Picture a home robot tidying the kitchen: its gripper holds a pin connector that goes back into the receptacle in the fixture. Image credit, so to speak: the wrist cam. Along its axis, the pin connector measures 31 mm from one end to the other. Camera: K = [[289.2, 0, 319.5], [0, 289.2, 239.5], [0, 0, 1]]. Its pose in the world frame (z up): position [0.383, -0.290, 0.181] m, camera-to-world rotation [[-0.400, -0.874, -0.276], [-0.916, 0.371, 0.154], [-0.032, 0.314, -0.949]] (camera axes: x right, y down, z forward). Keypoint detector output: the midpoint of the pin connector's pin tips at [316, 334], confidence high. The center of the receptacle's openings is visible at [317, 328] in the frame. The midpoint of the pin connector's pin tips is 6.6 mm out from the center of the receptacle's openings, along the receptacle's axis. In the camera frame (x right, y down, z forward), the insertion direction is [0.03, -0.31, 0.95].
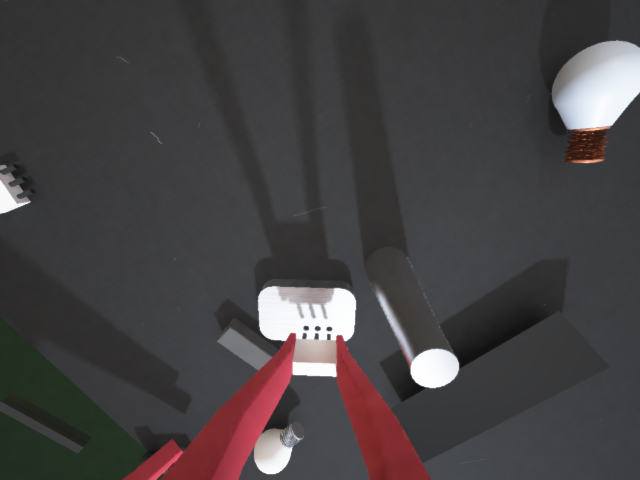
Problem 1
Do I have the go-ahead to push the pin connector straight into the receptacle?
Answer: Yes. It's lined up and straight, so slide it straight in.
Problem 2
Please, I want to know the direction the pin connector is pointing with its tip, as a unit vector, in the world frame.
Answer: [0.00, 0.00, -1.00]
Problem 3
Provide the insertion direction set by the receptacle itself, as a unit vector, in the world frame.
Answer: [0.00, 0.00, -1.00]
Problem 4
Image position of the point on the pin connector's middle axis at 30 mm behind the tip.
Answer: [314, 367]
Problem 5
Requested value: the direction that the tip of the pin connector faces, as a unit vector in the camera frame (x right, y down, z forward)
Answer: [0.03, -0.31, 0.95]
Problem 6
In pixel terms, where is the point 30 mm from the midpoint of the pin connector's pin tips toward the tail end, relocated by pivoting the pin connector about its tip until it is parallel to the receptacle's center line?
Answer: [314, 367]
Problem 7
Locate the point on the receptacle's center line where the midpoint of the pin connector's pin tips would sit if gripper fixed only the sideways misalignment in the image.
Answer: [317, 334]
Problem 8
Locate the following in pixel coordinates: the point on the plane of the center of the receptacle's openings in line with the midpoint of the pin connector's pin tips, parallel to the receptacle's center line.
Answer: [317, 328]
